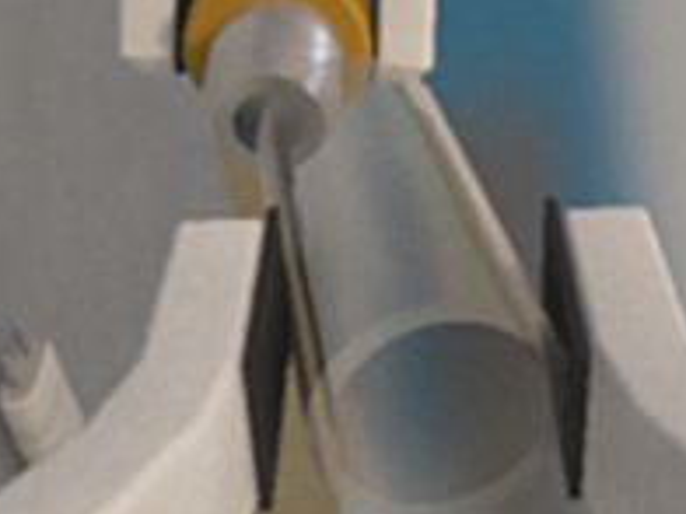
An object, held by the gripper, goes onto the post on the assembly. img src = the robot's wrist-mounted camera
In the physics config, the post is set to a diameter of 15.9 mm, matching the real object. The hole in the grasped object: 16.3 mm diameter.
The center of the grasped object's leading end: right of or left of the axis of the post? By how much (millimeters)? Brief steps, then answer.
Leading end at [350, 140], post at [268, 125]
Gap along the axis ≈ 5.7 mm
Pushed straight on, it lands at [350, 115]
Its miss has a component of 81.0 px right
Scale that way ≈ 9.1 px/mm
Offset = 81.0 / 9.1 = 8.9 mm
Answer: right, 8.9 mm

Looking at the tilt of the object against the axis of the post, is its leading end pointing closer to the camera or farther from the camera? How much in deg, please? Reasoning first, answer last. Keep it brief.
Leading end at [350, 140]
30 mm back along its center line: [403, 296]
If it were straight, that would be at [352, 316]
The difference has a component of 18.9 px closer to the camera
At about 9.65 px/mm, that's 18.9 / 9.65 = 2.0 mm
Its rear end leans asin(2.0 / 30) = 4° that way, so its leading end points farther from the camera
Answer: farther, 4°

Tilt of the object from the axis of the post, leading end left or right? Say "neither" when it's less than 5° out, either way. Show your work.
Leading end at [350, 140]
30 mm back along its center line: [403, 296]
If it were straight, that would be at [352, 316]
The difference has a component of 49.0 px right
At about 11.98 px/mm, that's 49.0 / 11.98 = 4.1 mm
Its rear end leans asin(4.1 / 30) = 8° that way, so its leading end points left
Answer: left

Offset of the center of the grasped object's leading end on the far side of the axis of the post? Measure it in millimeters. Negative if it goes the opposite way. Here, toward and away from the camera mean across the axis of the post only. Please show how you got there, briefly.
Leading end at [350, 140], post at [268, 125]
Gap along the axis ≈ 5.7 mm
Pushed straight on, it lands at [350, 115]
Its miss has a component of 14.2 px closer to the camera
Scale that way ≈ 7.95 px/mm
Offset = 14.2 / 7.95 = 1.8 mm
Answer: -1.8

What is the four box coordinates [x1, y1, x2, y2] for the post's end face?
[212, 74, 325, 172]

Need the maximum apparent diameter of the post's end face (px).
113 px

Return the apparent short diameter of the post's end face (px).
97 px

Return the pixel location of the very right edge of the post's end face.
[324, 128]

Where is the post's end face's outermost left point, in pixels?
[212, 121]

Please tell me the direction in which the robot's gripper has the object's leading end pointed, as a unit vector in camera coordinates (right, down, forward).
[-0.22, -0.42, 0.88]

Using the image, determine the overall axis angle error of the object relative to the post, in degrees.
9°
